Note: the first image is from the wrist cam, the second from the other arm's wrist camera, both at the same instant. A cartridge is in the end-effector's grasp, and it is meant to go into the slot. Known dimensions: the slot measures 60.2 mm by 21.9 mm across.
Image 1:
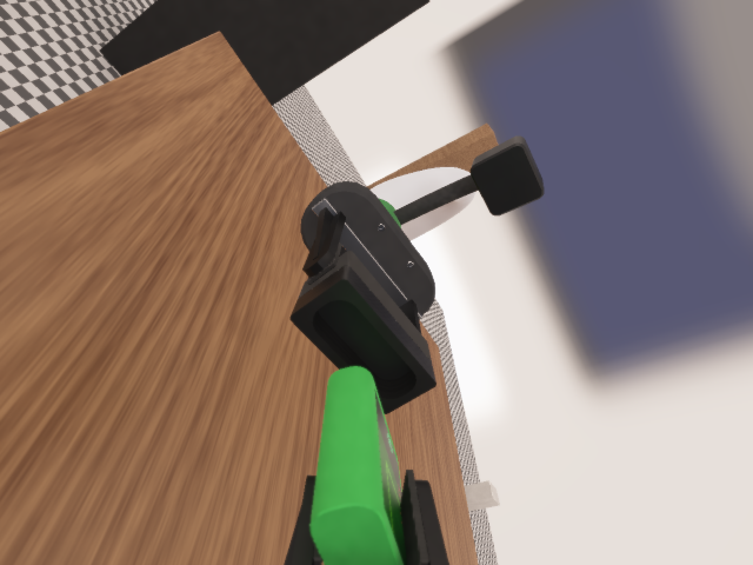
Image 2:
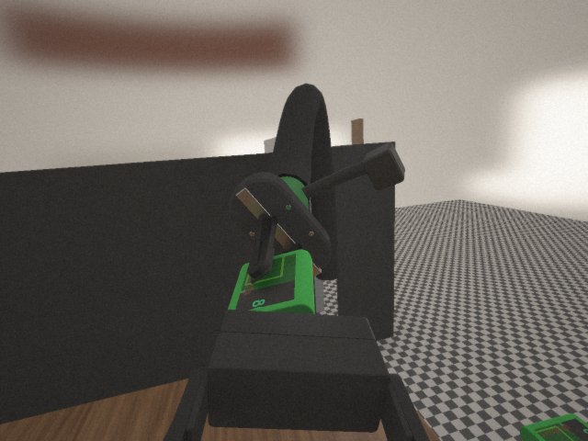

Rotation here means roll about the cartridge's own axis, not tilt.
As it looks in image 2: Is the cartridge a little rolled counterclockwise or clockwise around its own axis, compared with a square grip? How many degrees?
Clockwise, 21°

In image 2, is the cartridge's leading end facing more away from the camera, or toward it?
Toward

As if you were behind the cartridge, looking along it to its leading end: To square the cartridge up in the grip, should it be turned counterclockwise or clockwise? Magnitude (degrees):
Clockwise, 21°

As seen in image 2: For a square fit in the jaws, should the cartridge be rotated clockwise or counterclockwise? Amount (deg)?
Counterclockwise, 21°

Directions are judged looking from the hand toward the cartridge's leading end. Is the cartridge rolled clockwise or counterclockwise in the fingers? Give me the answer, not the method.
Counterclockwise
